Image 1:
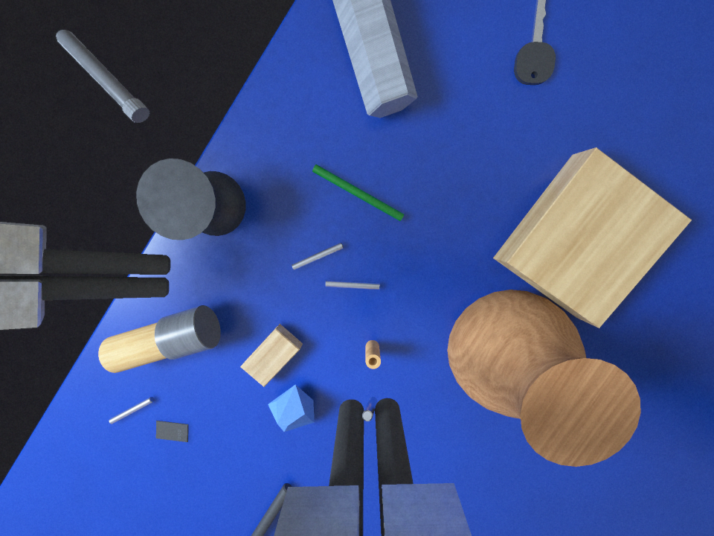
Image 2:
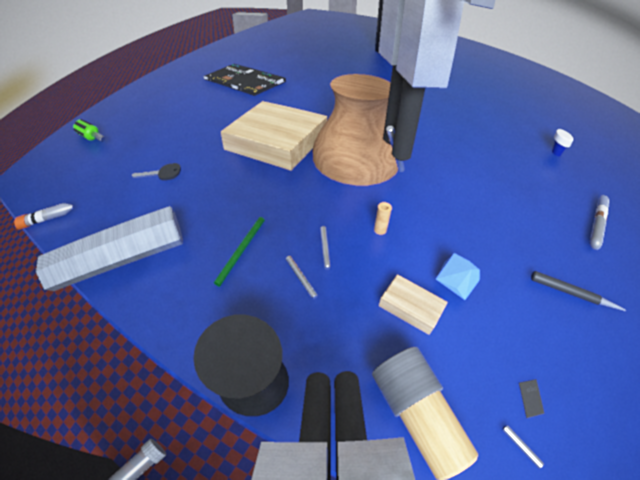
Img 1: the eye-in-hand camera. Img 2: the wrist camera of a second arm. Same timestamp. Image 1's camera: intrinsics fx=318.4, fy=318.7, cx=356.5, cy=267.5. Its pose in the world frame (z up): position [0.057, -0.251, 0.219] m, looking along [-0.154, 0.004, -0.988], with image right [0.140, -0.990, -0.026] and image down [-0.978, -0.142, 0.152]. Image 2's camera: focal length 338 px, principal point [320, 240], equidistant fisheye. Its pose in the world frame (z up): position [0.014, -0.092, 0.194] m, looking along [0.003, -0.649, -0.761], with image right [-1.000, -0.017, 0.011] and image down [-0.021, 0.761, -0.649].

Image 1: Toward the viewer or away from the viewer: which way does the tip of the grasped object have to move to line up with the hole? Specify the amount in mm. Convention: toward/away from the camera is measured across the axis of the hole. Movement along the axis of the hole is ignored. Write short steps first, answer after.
Image 1: tip at [373, 401], hole at [373, 361]
Image 2: tip at [401, 169], hole at [385, 207]
Let g be the gap along the axis, d the offset away from image 1's camera, and s the offset to the right in image 1
s ≈ -1.1 mm
In image 1 it looks 20.3 mm out along the axis: 0.42 g + 0.91 d + 0.01 s = 20.3
In image 2 it looks 26.7 mm out along the axis: 0.73 g + 0.3 d + 0.61 s = 26.7
Solving: g = 35.0 mm, d = 6.2 mm
Final answer: 6.2 mm toward
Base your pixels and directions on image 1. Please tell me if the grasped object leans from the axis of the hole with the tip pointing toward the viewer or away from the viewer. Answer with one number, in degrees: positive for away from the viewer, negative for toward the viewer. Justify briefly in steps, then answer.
Tip at [373, 401]
30 mm back along its center line: [368, 412]
If it were straight, that would be at [375, 439]
The difference has a component of 23.6 px toward the viewer
At about 2.05 px/mm, that's 23.6 / 2.05 = 11.5 mm
Its rear end leans asin(11.5 / 30) = 23° that way, so its tip points away from the viewer
Final answer: 23
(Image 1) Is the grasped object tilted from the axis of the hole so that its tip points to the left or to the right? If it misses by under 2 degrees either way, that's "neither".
right
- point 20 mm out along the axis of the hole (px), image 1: [374, 377]
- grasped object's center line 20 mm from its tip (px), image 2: [395, 148]
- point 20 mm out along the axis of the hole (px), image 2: [389, 186]
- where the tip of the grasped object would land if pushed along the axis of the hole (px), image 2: [393, 207]
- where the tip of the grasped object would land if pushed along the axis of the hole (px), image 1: [372, 370]
